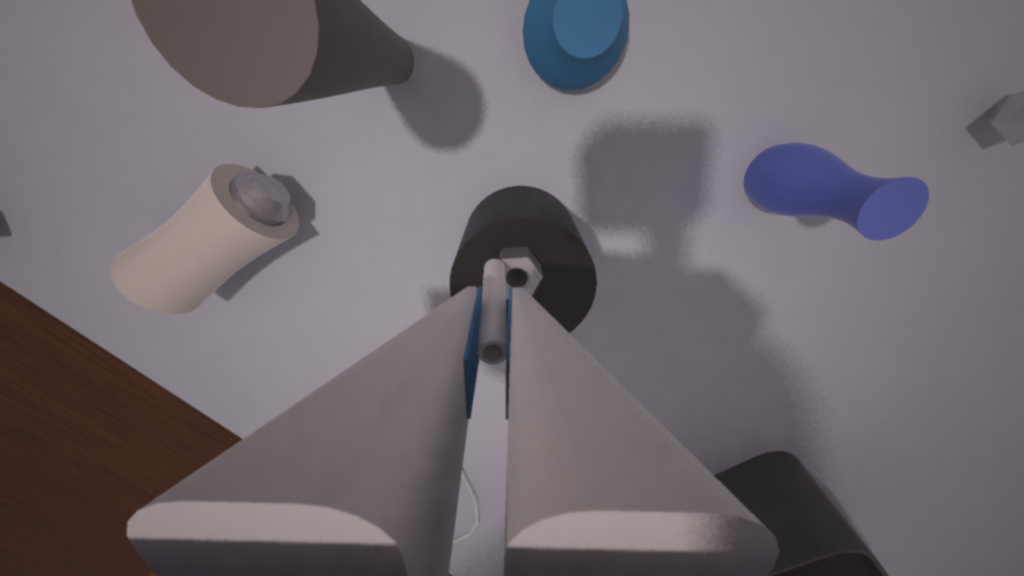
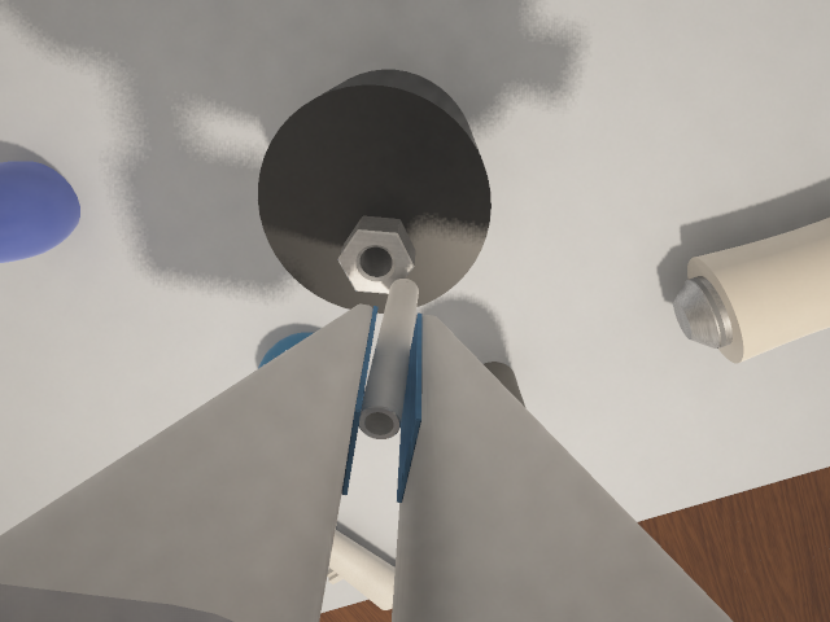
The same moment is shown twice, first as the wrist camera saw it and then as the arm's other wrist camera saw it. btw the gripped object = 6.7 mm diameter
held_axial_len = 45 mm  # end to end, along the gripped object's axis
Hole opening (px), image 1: (516, 279)
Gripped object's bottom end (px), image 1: (494, 268)
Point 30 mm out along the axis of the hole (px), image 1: (518, 329)
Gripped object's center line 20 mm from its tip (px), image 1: (493, 297)
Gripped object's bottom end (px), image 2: (404, 291)
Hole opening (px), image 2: (375, 263)
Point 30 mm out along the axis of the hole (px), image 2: (359, 330)
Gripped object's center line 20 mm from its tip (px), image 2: (395, 337)
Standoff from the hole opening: 1.8 mm
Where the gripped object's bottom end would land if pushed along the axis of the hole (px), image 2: (404, 288)
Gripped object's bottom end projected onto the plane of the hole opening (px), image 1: (494, 266)

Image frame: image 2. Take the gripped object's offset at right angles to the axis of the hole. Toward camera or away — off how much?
4.8 mm away from the camera.

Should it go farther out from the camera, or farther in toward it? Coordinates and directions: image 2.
Farther in toward the camera, 4.8 mm.

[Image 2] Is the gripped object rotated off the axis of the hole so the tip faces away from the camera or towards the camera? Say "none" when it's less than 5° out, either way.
none

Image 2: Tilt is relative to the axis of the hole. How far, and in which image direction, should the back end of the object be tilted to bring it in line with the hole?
2° to the right

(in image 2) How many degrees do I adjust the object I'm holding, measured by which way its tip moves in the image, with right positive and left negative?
-2°
